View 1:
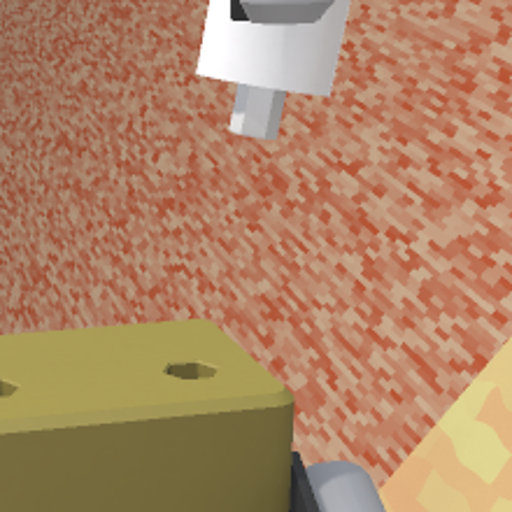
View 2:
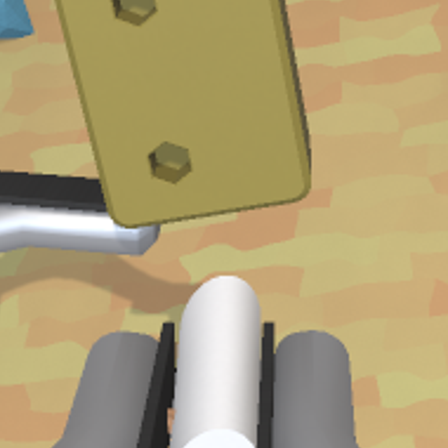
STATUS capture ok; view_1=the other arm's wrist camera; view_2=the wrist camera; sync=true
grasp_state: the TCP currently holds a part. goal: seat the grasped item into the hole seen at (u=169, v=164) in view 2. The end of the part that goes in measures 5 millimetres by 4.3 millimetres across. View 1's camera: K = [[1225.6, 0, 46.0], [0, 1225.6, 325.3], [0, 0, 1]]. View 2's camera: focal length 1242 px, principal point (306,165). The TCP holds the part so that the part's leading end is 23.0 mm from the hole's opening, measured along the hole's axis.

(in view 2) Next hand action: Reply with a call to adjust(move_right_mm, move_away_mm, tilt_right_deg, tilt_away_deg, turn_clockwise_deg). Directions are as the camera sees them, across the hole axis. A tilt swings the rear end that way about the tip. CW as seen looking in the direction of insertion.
adjust(-9.0, -5.4, -4, -9, -22)
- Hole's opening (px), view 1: (191,369)
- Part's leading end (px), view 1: (252,135)
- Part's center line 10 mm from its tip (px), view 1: (272,37)
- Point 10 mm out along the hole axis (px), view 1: (193,276)
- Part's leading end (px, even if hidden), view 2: (221,297)
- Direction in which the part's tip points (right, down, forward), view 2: [-0.03, -0.52, 0.86]
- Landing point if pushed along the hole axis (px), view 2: (231,215)
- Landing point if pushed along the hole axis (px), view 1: (245,343)
